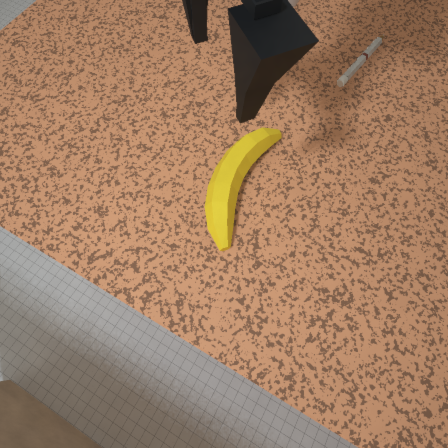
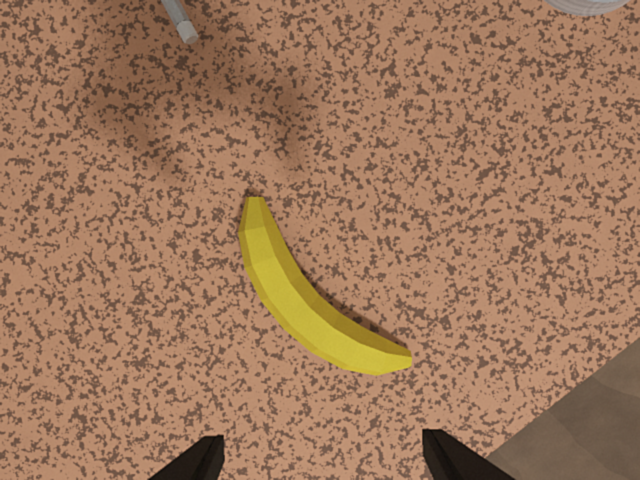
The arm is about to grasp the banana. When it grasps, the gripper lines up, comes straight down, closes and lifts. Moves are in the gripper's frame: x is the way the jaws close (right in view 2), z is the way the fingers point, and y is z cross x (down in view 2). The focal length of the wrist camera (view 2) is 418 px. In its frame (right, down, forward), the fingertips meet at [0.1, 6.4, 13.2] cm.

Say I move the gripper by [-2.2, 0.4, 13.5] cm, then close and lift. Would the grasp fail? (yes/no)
yes

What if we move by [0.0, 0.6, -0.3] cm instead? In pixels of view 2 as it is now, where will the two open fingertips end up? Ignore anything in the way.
[222, 470] and [423, 464]

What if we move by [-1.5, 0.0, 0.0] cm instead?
[176, 448] and [373, 442]

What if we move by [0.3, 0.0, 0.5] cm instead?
[237, 439] and [427, 434]
